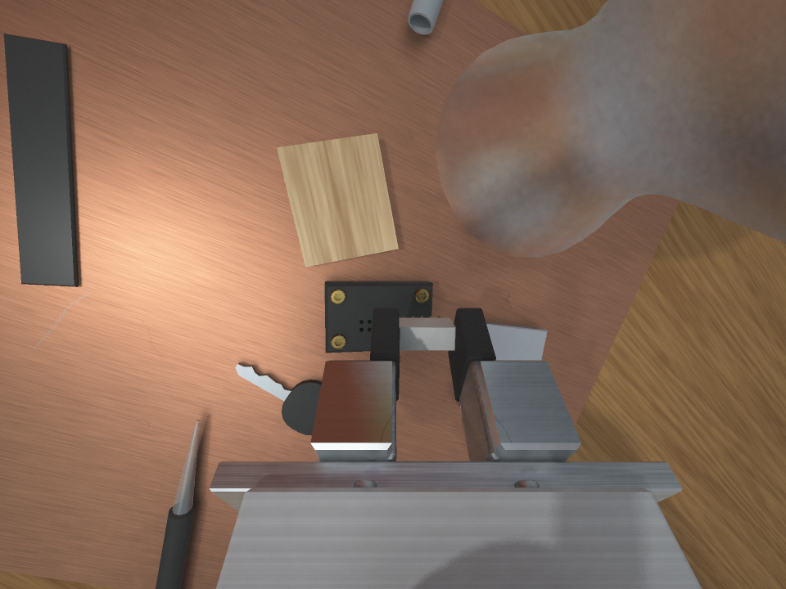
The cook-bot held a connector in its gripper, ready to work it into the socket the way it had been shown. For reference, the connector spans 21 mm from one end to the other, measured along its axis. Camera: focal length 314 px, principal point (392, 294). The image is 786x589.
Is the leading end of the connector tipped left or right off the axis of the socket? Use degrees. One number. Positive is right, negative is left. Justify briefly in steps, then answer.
Leading end at (421, 321)
20 mm back along its center line: (426, 338)
If it were straight, that would be at (437, 335)
The difference has a component of 9.9 px left
At about 2.93 px/mm, that's 9.9 / 2.93 = 3.4 mm
Its tail end leans asin(3.4 / 20) = 10° that way, so its leading end points right
=> 10
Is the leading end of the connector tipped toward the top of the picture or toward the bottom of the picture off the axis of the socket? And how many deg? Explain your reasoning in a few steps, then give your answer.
Leading end at (421, 321)
20 mm back along its center line: (426, 338)
If it were straight, that would be at (437, 335)
The difference has a component of 2.4 px toward the bottom of the picture
At about 2.94 px/mm, that's 2.4 / 2.94 = 0.8 mm
Its tail end leans asin(0.8 / 20) = 2° that way, so its leading end points toward the top of the picture
=> 2° up
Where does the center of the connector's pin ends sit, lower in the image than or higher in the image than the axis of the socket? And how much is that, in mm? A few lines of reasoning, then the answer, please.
Leading end at (421, 321), socket at (377, 325)
Gap along the axis ≈ 16.6 mm
Pushed straight in, it lands at (411, 313)
Its miss has a component of 10.9 px toward the top of the picture
Scale that way ≈ 2.22 px/mm
Offset = 10.9 / 2.22 = 4.9 mm
=> 4.9 mm higher
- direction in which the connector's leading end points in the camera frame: [0.00, -0.18, 0.98]
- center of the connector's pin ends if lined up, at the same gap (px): (382, 335)
